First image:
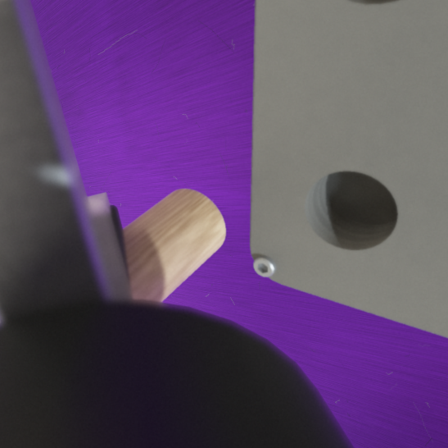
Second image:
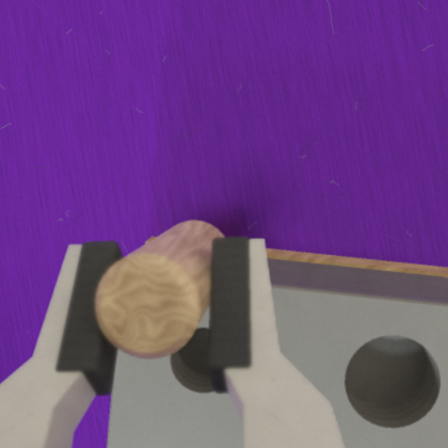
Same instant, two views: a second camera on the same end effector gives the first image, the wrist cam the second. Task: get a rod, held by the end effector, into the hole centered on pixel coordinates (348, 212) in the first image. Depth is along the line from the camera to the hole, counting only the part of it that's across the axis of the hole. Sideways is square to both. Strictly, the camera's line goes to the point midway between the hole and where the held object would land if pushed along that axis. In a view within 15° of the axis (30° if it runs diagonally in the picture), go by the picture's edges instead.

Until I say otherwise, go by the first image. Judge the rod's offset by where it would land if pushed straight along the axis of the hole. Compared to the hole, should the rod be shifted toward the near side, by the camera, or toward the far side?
Toward the near side, 24.8 mm.
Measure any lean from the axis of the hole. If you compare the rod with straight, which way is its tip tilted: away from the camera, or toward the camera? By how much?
Toward the camera, 2.5 degrees
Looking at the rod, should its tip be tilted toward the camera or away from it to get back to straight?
away
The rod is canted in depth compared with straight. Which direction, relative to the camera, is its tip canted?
Toward the camera
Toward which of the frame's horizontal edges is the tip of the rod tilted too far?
Toward the top edge
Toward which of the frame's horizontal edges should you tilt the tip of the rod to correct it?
Toward the bottom edge
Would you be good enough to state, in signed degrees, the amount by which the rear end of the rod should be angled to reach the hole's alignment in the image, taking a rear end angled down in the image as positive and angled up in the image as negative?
-2.4°
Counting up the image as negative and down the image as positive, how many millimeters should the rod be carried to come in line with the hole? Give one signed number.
+22.9 mm
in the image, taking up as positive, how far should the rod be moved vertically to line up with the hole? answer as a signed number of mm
-22.9 mm
